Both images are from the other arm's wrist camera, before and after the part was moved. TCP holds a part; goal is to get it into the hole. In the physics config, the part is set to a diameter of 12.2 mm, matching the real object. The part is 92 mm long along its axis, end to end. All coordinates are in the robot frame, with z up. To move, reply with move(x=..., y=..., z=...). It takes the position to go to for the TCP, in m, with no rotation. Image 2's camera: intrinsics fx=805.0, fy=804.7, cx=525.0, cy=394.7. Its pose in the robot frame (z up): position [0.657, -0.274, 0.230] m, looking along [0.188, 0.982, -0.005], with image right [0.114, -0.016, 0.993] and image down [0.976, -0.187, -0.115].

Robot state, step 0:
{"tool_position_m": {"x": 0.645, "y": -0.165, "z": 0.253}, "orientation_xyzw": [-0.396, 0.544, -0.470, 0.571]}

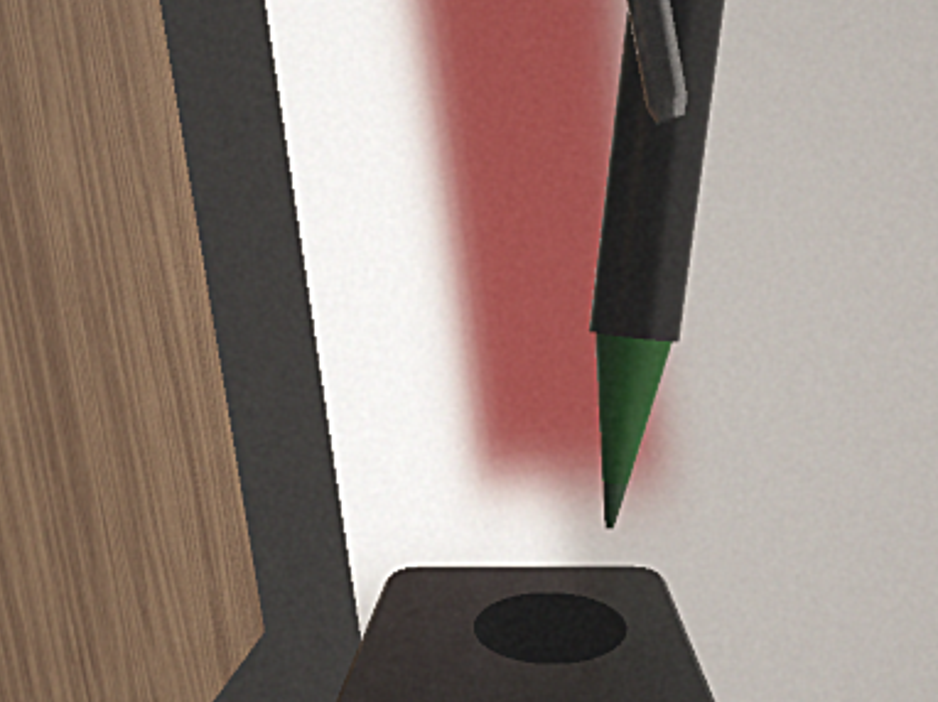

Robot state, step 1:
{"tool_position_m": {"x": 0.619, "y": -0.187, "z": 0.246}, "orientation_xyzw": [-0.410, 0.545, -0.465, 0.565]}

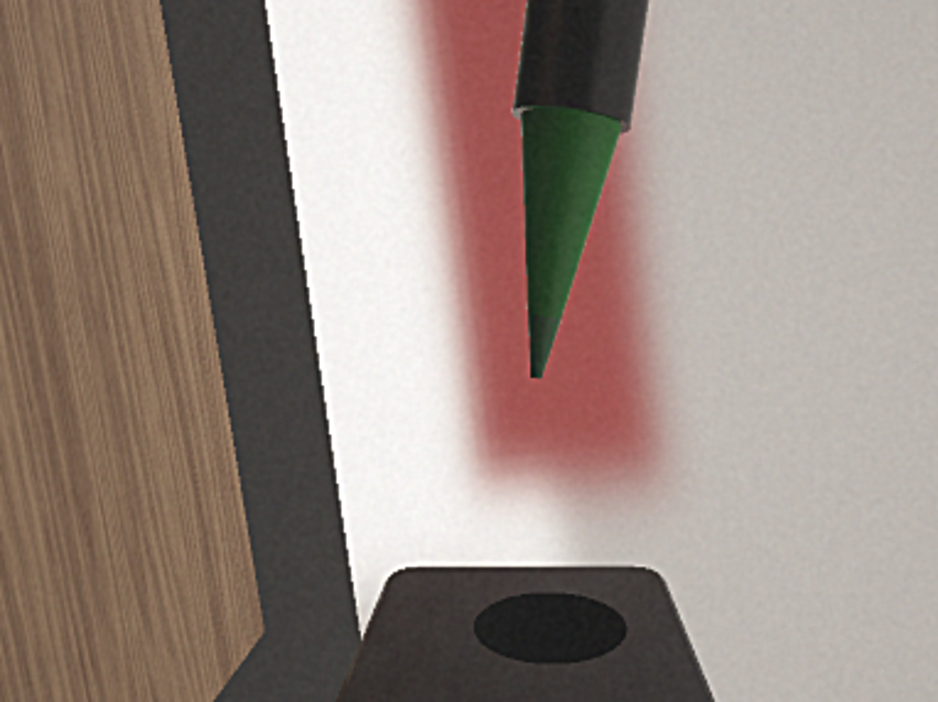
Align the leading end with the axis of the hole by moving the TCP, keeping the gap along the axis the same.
move(x=0.619, y=-0.193, z=0.247)

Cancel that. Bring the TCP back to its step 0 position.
move(x=0.645, y=-0.165, z=0.253)
